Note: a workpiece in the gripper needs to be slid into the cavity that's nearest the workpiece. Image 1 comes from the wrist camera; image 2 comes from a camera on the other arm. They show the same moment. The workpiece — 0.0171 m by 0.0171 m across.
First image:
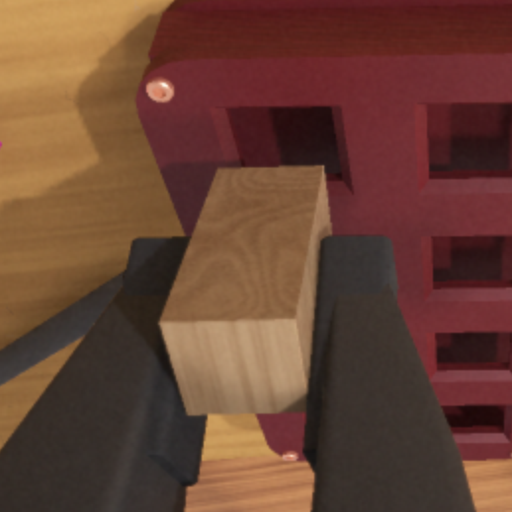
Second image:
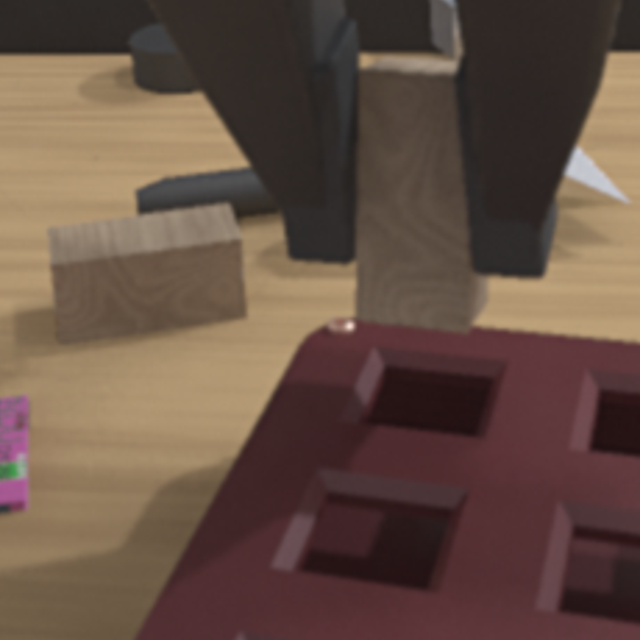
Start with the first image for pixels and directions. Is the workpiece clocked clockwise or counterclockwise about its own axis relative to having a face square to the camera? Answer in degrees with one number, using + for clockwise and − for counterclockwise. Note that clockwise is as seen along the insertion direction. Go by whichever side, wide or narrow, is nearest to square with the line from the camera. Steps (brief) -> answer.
Across its tip, its midline runs from (227, 211) to (329, 208)
Square to the camera, that would run from (227, 197) to (328, 222)
So it's rolled about 19° counterclockwise
Final answer: -19
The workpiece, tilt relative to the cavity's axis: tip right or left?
right
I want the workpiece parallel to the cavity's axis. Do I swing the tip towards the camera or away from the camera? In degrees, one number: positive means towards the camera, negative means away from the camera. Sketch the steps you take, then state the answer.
If it were straight, the workpiece would be seen about 49° from end-on
It's seen about 35° from end-on
Its rear end leans 49 - 35 = 14° towards the camera, so its tip points away from the camera
Final answer: 14
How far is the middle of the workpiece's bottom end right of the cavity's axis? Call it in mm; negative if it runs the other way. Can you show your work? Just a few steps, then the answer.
Tip at (278, 210), cavity at (285, 154)
Gap along the axis ≈ 13.2 mm
Pushed straight in, it lands at (286, 155)
Its miss has a component of 1.5 px right
Scale that way ≈ 5.74 px/mm
Offset = 1.5 / 5.74 = 0.3 mm
Final answer: 0.3
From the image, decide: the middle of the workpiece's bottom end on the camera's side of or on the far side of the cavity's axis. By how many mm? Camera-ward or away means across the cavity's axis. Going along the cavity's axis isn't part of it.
0.3 mm to the far side
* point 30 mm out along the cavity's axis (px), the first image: (263, 288)
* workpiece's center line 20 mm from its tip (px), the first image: (259, 285)
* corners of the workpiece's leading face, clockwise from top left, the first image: (218, 167), (323, 165), (334, 249), (235, 252)
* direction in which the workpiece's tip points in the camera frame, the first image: [-0.01, -0.60, 0.80]
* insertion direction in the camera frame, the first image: [0.00, -0.77, 0.63]
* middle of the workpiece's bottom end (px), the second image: (422, 312)
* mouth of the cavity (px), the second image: (426, 389)
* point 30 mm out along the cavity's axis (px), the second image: (416, 209)
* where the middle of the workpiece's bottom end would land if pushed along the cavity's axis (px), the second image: (427, 391)
